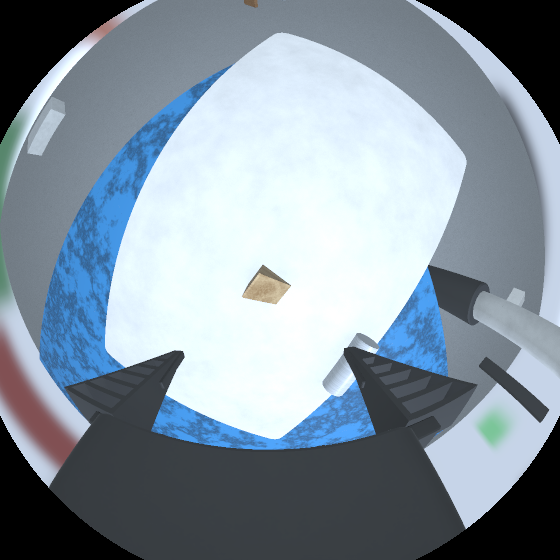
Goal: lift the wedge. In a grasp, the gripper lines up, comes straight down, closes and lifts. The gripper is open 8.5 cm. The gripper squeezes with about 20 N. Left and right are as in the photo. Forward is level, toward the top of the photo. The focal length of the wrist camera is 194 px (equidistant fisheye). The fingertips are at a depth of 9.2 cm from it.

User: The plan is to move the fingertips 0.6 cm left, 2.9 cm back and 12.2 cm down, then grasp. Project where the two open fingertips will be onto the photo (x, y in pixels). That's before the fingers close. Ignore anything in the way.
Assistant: (227, 313) and (300, 311)

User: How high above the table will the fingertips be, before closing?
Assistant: 2.2 cm

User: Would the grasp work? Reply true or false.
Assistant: false
